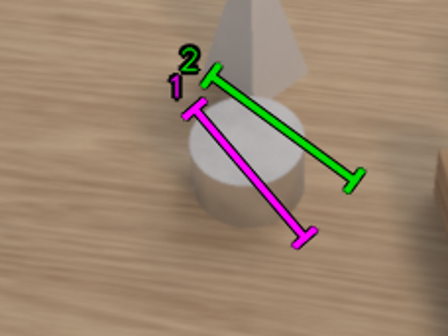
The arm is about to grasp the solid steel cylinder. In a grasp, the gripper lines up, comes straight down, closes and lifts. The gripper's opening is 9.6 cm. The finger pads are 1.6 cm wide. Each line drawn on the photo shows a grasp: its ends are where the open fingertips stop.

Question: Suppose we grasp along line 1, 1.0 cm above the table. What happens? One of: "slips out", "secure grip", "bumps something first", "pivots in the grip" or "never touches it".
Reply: secure grip
